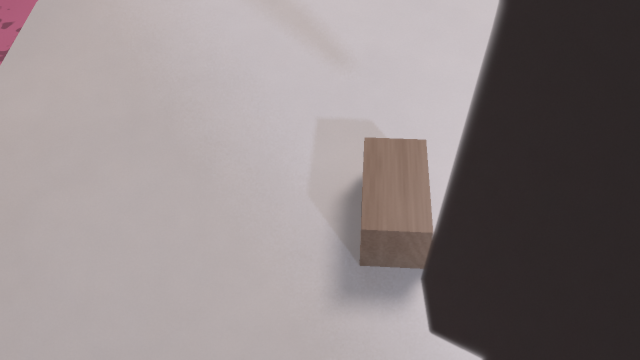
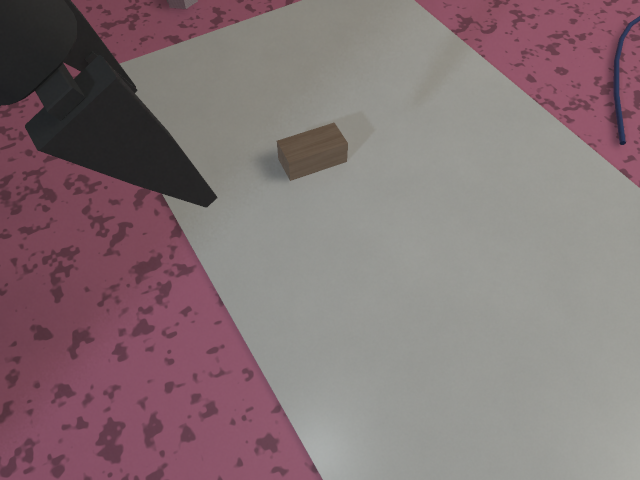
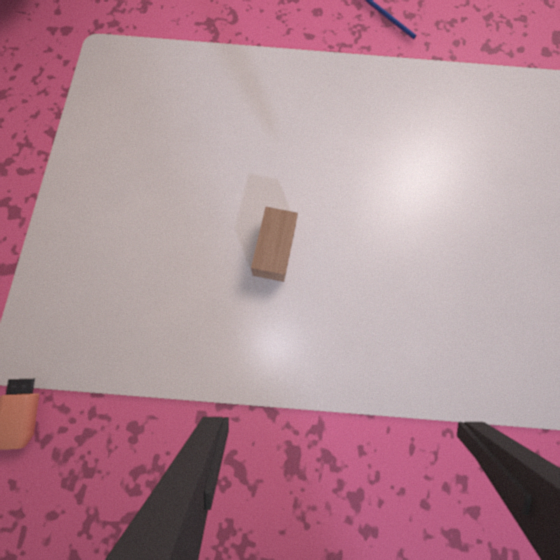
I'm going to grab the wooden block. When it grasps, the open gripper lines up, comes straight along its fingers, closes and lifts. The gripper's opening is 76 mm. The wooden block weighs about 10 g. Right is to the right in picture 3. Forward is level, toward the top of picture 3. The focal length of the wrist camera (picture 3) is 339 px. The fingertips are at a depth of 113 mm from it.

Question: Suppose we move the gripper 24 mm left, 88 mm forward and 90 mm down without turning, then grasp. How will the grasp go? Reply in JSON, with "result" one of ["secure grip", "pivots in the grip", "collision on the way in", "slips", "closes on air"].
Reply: {"result": "secure grip"}
